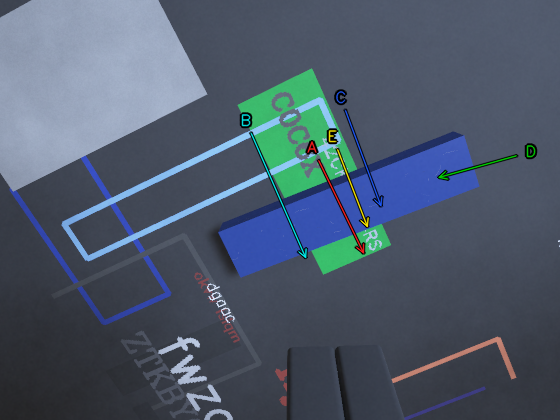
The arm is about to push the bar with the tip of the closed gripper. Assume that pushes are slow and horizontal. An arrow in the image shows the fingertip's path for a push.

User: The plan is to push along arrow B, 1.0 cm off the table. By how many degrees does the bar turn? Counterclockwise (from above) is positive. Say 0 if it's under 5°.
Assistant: 32

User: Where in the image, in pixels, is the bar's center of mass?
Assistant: (345, 205)

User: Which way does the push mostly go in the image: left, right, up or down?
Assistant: down

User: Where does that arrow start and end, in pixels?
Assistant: From (251, 132) to (305, 257)
